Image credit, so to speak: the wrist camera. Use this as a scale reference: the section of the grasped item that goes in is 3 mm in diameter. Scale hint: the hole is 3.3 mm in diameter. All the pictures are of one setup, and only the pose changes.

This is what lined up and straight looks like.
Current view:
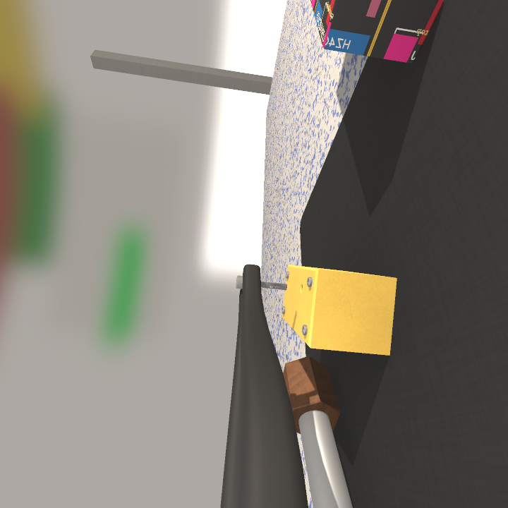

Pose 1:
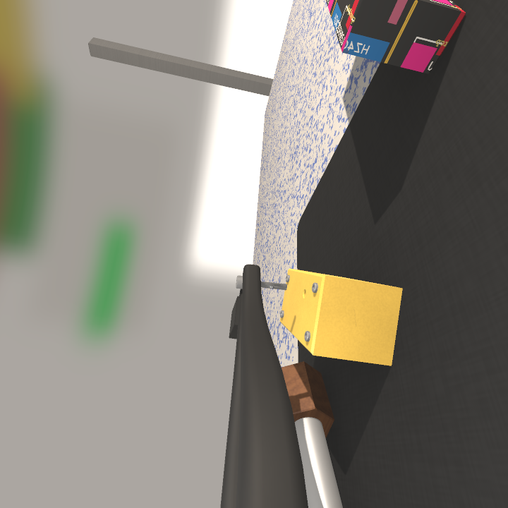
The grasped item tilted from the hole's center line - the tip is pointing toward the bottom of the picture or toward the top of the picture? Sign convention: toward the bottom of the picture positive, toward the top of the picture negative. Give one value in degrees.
-3
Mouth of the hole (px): (304, 293)

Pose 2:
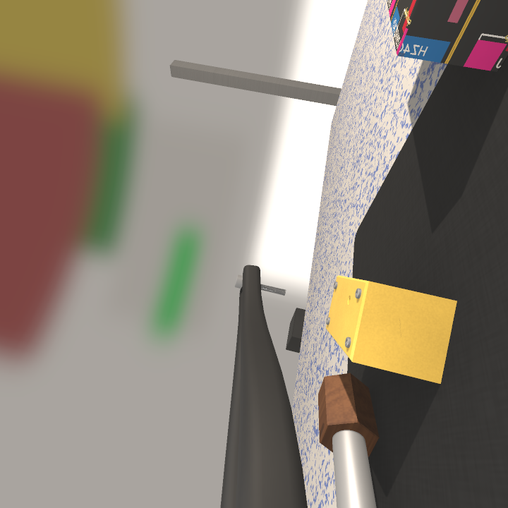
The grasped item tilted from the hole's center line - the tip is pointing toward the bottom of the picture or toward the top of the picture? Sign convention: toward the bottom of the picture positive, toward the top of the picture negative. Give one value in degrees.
0
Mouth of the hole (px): (348, 300)

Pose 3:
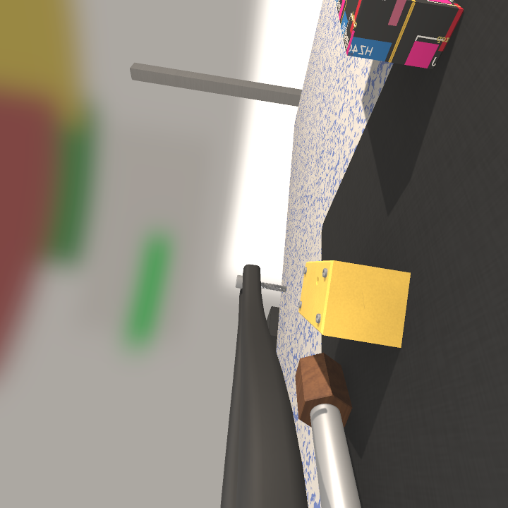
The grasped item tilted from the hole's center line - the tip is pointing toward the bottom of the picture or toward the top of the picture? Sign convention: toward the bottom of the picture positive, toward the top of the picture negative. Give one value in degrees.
0
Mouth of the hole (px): (317, 281)

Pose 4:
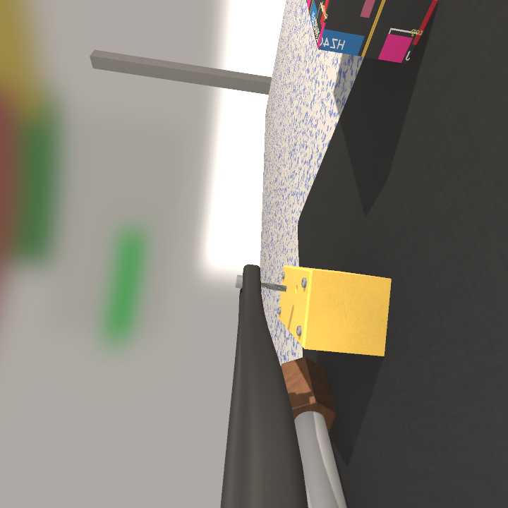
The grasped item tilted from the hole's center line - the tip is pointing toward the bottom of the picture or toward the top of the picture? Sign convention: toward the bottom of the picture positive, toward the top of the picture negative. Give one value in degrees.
3
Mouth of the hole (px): (296, 289)

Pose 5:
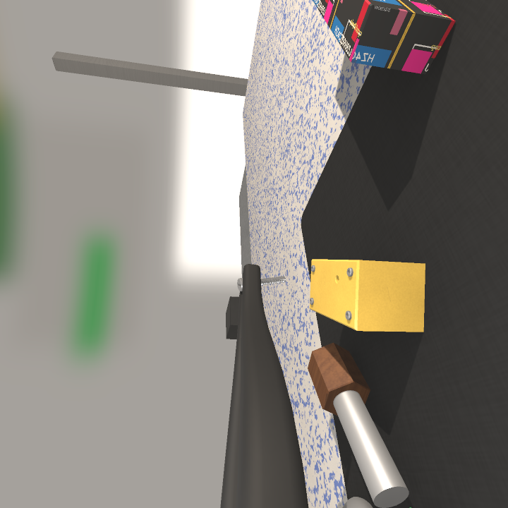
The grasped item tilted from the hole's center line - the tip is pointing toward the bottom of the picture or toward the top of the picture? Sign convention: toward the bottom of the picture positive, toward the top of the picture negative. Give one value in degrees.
-8
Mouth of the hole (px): (337, 279)
